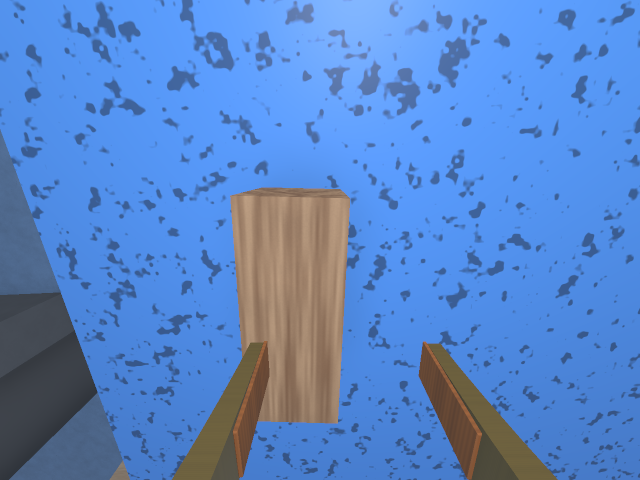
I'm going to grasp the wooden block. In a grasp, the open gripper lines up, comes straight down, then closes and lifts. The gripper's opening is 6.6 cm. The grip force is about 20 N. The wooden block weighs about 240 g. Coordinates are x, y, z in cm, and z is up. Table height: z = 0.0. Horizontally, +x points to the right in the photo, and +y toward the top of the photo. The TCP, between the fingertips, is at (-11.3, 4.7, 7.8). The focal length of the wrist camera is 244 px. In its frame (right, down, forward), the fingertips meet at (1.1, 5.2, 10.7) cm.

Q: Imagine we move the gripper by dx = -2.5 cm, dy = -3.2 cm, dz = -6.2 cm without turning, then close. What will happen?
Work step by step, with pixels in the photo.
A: Open fingertips: (254, 331) and (346, 331)
Their height above the table: 1.6 cm
Way in: clear.
The fingers overlap it by 4.4 cm from their tips.
Width at the pads: 5.1 cm
Once gripped, the pads press on it head-on.
Weight: about 240 g
Center of mass: (297, 296), 3.6 cm horizontally from the middle of where it's gripped
The pads can hold that.
Answer: It's held firmly, and lifts cleanly.
